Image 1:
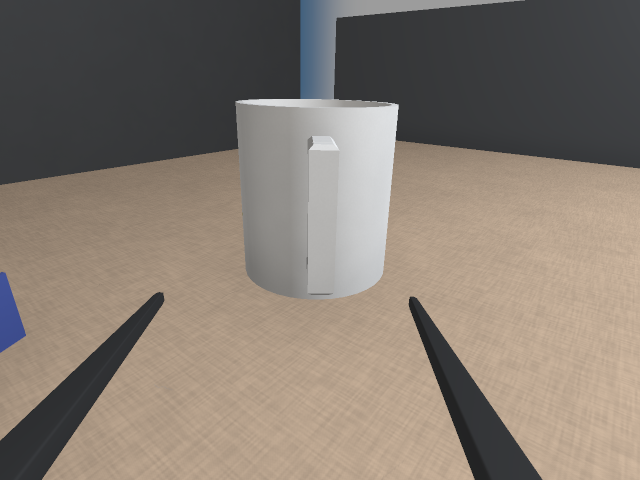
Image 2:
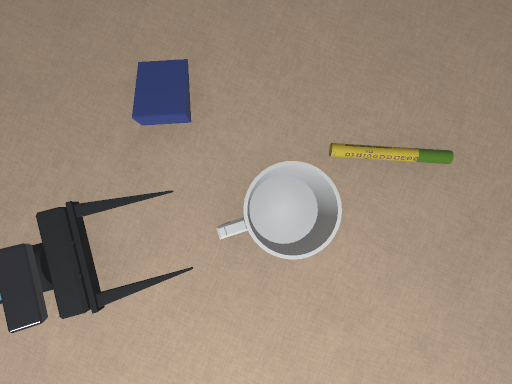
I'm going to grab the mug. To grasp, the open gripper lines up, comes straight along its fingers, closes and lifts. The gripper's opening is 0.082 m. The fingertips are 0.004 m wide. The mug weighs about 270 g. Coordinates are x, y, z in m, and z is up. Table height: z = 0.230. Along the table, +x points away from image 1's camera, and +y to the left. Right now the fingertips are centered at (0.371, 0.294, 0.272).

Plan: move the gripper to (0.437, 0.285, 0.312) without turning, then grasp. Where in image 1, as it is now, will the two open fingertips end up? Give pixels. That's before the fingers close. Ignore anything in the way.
(227, 143) and (407, 146)

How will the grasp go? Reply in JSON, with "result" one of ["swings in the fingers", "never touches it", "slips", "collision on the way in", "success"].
{"result": "success"}

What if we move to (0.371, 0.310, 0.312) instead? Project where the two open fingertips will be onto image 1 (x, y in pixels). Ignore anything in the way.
(91, 175) and (369, 180)

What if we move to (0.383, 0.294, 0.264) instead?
(179, 296) and (399, 300)

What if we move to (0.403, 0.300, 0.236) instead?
(188, 327) and (371, 330)

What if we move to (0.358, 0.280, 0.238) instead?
(207, 400) and (449, 404)

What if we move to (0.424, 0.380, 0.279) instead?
(16, 217) and (197, 220)

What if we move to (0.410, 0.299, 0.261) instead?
(189, 271) and (375, 274)

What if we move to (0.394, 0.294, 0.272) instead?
(186, 265) and (396, 269)
